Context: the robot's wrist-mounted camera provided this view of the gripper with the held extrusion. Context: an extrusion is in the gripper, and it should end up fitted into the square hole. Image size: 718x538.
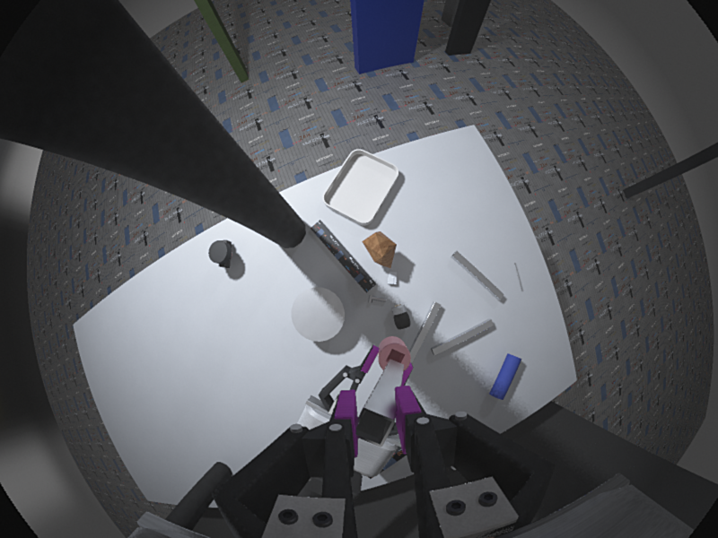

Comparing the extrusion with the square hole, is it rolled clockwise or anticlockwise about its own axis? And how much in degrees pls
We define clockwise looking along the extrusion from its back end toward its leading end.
5° anticlockwise
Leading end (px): [394, 368]

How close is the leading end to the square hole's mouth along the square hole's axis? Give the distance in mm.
Can't tell exactly from nearly end-on: roughly 8 to 37 mm. A side view would help.
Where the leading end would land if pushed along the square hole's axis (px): [392, 362]

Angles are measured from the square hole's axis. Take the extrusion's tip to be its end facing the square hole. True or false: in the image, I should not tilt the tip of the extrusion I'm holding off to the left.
False

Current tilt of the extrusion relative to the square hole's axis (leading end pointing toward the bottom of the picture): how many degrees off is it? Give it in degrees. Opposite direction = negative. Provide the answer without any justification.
4

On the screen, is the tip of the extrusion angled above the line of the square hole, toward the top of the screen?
No
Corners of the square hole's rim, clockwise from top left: [392, 348], [405, 354], [398, 367], [385, 361]
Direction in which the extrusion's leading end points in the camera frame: [0.18, 0.18, 0.97]
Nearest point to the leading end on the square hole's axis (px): [397, 364]

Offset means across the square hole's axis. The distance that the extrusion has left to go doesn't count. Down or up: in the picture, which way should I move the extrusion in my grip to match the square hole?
up

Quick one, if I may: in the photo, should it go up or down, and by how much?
Up, 4.5 mm

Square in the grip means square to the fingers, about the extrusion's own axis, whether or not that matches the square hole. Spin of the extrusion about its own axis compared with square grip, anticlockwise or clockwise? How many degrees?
26° clockwise
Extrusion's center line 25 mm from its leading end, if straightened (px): [395, 376]
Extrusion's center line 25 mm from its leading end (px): [392, 374]
